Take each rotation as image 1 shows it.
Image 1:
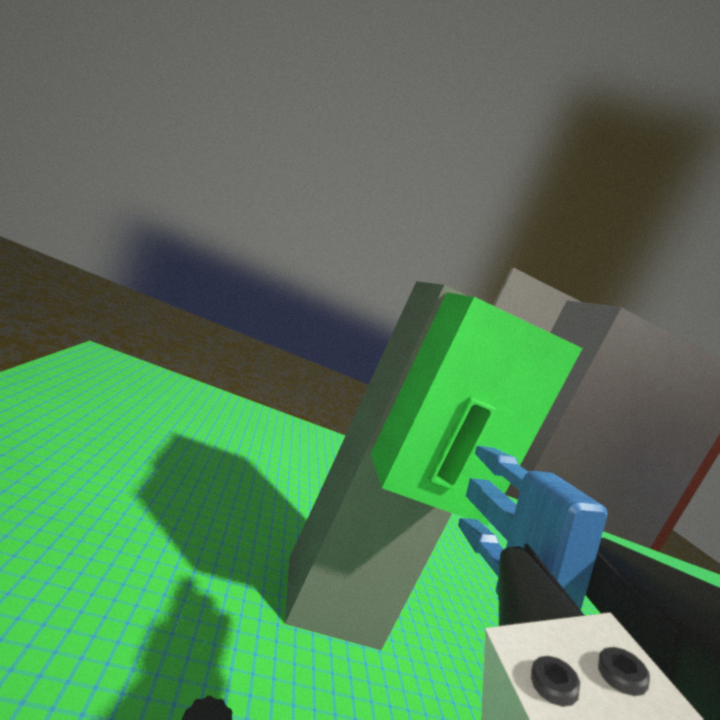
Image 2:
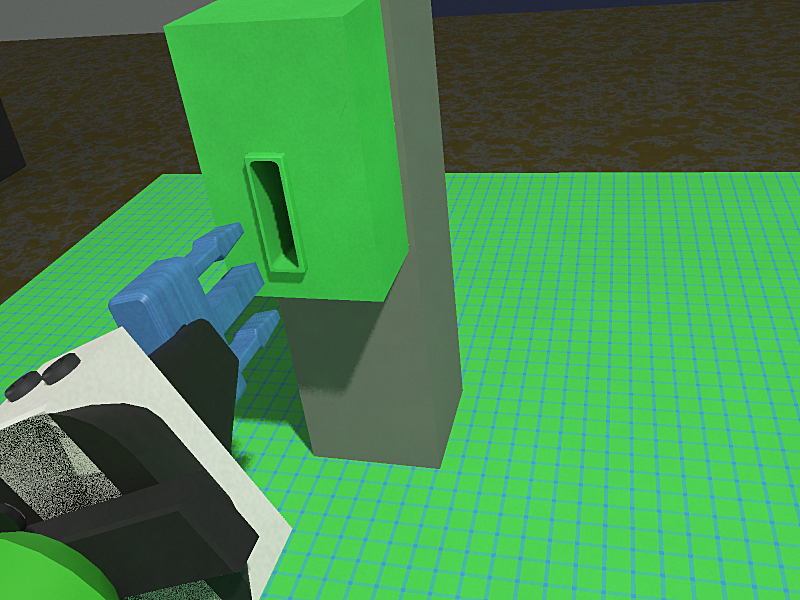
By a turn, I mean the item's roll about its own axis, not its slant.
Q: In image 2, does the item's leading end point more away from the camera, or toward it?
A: Away
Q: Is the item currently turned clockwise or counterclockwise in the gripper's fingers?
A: Clockwise
